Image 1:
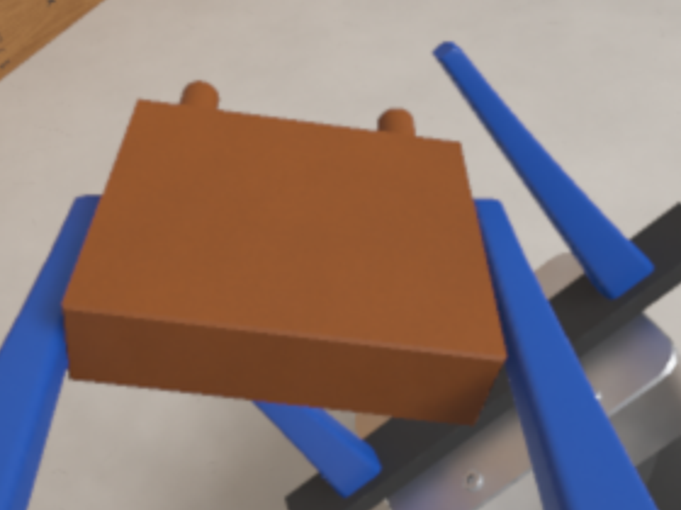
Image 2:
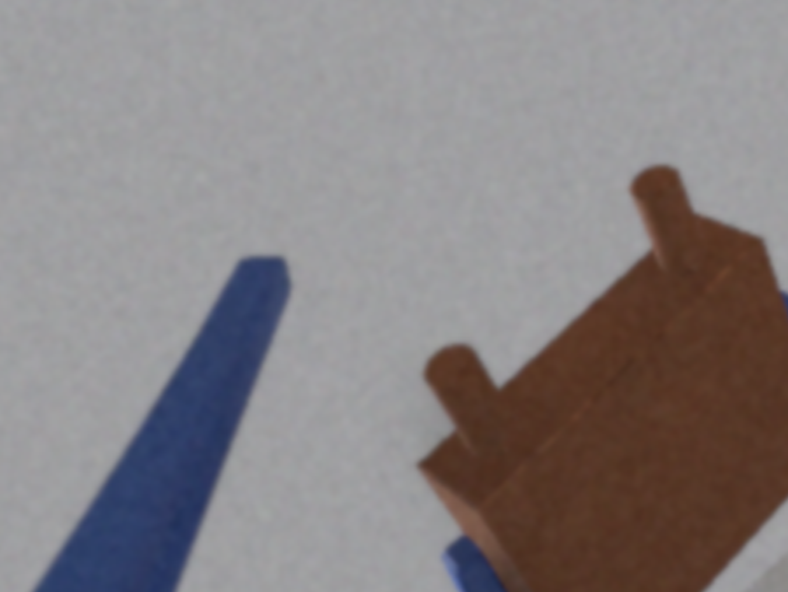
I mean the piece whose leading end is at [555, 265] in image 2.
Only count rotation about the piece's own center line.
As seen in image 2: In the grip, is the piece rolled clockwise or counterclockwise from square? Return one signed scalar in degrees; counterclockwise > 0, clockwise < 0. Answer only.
7
